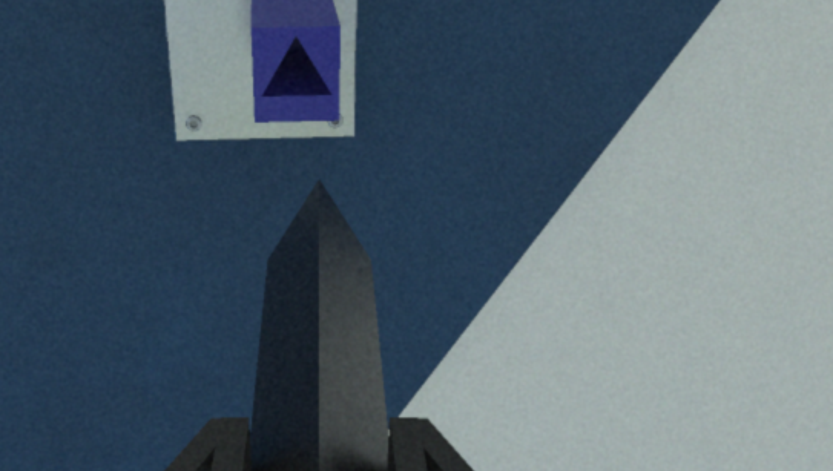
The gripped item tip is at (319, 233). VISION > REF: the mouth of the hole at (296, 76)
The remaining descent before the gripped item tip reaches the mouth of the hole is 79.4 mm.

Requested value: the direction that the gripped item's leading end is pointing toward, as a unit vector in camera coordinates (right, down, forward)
[0.00, -0.49, 0.87]
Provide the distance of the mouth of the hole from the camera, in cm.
20.6 cm
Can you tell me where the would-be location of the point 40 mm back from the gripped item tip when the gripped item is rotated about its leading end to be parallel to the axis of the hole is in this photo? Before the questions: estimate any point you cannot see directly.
(342, 413)
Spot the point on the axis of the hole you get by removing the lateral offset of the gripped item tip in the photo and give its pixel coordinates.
(318, 254)
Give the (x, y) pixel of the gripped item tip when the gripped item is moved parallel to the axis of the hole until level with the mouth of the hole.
(297, 60)
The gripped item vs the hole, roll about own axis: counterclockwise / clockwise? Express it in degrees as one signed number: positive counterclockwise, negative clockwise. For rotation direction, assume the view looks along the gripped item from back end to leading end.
0
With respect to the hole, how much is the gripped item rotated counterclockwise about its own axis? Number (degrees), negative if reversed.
0
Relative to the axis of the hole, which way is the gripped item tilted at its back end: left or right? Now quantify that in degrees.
Left, 4°
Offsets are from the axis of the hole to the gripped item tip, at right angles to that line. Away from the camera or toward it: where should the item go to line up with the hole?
Away from it
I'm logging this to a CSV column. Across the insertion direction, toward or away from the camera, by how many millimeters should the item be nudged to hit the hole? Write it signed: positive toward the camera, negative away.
-3
